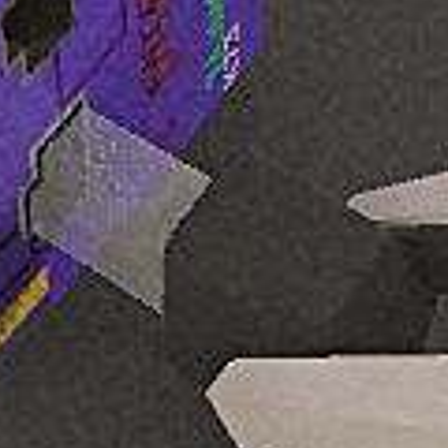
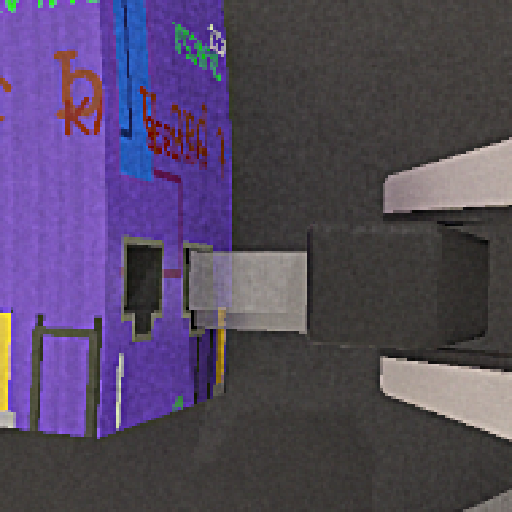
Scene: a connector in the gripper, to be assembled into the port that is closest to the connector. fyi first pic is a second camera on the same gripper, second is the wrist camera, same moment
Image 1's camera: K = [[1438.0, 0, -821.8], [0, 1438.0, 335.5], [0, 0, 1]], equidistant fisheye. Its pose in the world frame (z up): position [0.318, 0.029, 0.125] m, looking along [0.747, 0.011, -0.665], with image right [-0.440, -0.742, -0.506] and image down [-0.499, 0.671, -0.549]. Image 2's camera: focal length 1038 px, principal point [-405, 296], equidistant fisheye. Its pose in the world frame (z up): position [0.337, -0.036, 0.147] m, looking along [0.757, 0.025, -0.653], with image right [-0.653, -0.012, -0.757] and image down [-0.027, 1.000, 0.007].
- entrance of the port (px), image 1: [62, 171]
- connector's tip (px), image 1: [64, 172]
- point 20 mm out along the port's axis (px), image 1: [244, 281]
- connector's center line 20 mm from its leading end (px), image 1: [246, 284]
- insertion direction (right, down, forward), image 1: [-0.44, -0.50, 0.75]
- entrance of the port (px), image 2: [198, 280]
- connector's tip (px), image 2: [199, 280]
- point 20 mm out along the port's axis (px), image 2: [356, 284]
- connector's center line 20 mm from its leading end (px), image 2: [358, 284]
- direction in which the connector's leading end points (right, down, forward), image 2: [-0.66, -0.03, 0.75]
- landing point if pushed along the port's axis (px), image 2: [198, 280]
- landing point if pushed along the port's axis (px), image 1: [62, 171]
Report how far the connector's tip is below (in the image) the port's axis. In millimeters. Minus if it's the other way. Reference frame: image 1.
0.0
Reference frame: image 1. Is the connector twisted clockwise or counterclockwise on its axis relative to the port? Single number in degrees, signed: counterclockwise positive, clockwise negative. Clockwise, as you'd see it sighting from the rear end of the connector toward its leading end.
0
